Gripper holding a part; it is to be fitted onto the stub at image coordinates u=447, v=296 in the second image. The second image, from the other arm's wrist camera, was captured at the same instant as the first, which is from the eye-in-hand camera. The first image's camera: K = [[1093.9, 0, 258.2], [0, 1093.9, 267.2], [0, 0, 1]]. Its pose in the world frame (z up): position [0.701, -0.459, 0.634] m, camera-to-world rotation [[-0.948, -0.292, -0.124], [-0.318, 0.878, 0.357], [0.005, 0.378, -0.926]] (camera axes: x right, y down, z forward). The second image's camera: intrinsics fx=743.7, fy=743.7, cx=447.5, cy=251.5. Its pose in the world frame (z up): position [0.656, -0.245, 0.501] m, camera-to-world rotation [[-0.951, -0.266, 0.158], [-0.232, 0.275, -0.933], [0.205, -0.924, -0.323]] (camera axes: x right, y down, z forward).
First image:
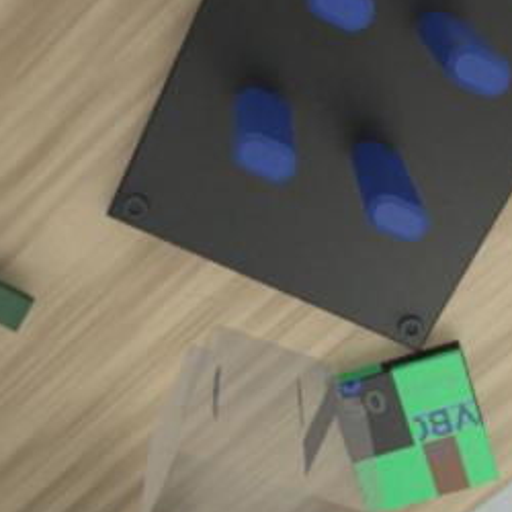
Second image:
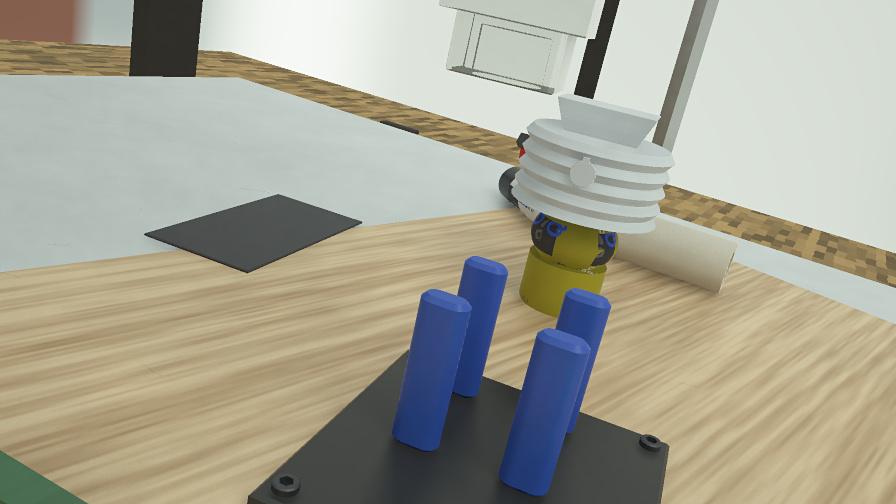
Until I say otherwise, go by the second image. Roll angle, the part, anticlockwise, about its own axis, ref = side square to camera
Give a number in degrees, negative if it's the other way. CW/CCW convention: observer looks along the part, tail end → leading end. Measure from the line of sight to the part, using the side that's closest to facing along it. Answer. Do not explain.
-11

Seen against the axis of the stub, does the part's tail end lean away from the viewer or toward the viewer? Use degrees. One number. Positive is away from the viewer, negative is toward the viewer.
0

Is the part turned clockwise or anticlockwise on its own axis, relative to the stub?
Anticlockwise

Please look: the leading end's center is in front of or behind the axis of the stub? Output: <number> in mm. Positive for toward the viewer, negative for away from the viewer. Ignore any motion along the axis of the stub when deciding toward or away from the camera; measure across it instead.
20

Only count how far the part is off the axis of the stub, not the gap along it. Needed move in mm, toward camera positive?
-20 mm
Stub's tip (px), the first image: [265, 158]
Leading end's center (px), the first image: [257, 384]
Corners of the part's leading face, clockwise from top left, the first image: [213, 321], [338, 365], [300, 445], [178, 404]
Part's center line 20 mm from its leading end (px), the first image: [258, 456]
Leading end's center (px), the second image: [506, 80]
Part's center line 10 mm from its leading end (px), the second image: [518, 24]
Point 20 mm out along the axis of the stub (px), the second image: [465, 215]
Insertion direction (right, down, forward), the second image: [-0.20, 0.92, 0.32]
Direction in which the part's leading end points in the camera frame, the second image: [-0.20, 0.92, 0.32]
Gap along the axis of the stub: 53 mm
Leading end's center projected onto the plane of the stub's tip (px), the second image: [447, 333]
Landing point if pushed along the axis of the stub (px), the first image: [256, 256]
